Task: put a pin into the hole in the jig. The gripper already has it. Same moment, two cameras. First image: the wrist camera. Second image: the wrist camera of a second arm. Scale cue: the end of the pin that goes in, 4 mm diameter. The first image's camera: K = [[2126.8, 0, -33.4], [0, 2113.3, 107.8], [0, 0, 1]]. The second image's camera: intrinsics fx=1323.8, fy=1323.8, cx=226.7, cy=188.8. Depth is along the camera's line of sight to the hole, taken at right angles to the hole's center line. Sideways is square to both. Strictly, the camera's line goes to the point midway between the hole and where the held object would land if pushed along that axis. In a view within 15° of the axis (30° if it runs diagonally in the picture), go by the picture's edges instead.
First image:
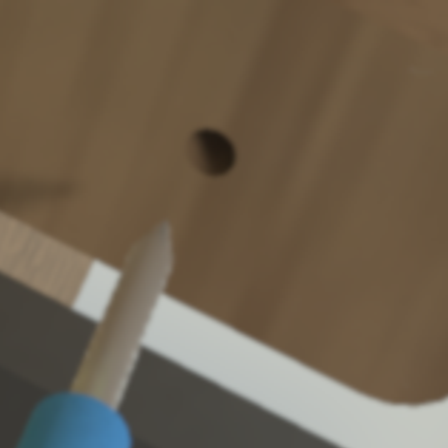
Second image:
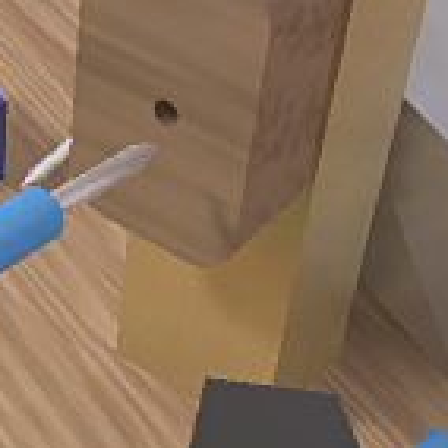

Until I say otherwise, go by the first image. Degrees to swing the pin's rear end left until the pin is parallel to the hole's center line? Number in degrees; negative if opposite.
+9
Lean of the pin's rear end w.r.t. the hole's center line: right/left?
Right
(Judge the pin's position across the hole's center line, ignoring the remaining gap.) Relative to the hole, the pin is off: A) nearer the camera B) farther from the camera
B
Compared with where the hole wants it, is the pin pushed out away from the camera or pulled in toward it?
Pushed out
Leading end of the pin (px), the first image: (165, 222)
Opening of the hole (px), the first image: (210, 152)
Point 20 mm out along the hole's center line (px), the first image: (136, 247)
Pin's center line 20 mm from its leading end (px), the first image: (113, 349)
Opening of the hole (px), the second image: (165, 113)
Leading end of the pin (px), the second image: (157, 144)
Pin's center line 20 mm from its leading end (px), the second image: (87, 186)
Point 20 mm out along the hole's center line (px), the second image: (91, 164)
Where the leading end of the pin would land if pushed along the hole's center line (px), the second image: (185, 124)
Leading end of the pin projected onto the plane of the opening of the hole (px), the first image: (193, 185)
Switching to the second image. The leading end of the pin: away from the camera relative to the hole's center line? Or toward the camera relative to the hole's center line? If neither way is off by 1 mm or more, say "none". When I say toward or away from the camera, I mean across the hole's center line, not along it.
Toward
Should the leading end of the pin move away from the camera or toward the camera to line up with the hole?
Away
